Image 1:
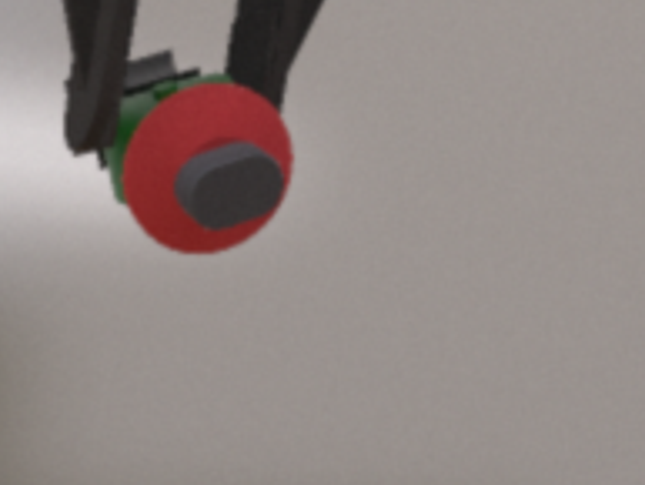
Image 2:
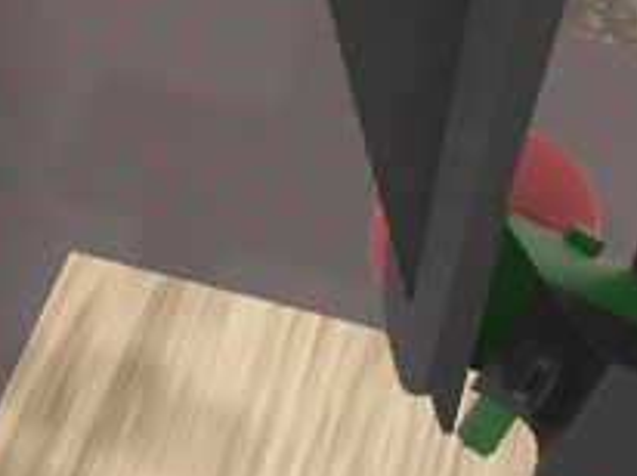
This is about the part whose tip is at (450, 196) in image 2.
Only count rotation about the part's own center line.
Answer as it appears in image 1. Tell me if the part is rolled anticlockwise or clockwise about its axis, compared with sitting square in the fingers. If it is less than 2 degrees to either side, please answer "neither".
anticlockwise
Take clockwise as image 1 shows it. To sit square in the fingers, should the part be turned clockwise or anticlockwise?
clockwise
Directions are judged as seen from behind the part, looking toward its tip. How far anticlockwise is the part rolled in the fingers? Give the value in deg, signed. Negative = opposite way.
-26
